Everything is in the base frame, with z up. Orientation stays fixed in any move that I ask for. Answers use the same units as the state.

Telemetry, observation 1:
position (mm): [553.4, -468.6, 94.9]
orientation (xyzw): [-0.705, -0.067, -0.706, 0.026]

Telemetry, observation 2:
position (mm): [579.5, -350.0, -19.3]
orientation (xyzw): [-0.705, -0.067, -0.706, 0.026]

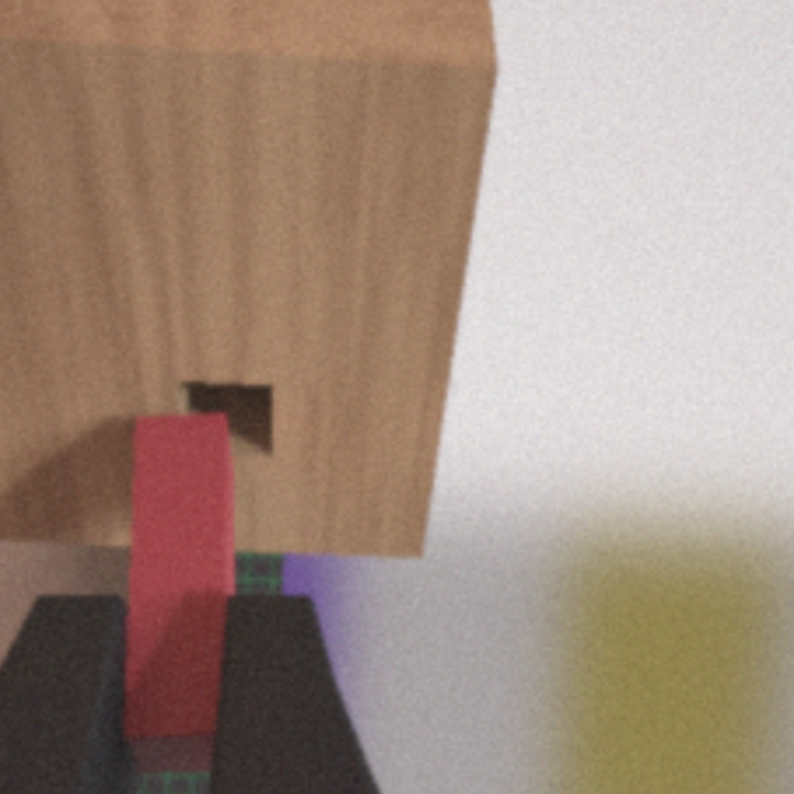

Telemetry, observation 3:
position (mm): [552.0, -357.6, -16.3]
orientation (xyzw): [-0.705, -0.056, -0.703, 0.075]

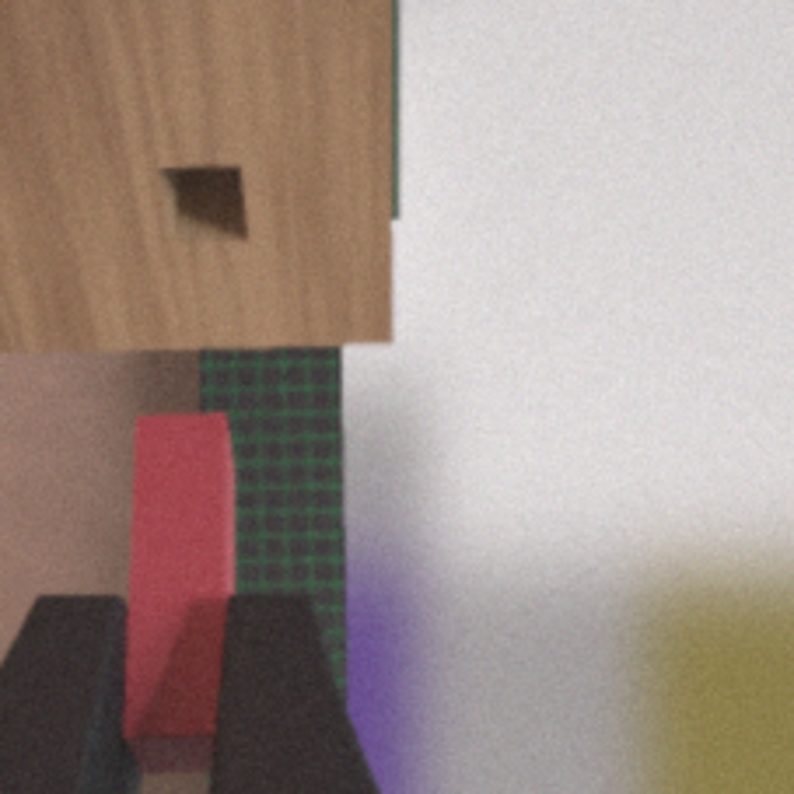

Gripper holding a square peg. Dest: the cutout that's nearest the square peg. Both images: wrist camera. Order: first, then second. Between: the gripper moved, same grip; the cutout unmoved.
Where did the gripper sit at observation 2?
[579.5, -350.0, -19.3]
